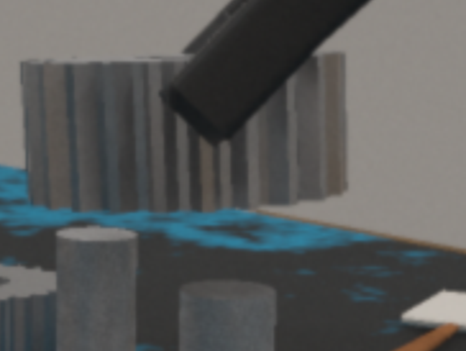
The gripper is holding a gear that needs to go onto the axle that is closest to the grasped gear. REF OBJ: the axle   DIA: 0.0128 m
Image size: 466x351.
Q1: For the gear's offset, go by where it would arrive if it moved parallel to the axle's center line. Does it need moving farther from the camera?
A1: No.

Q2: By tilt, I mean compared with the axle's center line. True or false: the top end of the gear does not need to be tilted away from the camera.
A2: True

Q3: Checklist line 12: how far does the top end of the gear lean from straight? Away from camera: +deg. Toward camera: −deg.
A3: 2°

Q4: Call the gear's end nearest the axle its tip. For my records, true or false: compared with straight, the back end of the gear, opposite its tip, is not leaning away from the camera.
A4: False

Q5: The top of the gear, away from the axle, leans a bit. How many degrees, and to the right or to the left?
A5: 4° to the left

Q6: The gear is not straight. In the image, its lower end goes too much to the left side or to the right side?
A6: right

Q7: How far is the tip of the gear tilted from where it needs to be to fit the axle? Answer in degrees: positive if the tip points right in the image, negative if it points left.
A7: +4°

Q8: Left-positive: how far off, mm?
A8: 5.7 mm

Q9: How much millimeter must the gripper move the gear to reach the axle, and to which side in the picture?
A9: 5.7 mm to the right

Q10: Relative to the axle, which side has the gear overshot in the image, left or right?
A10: Left
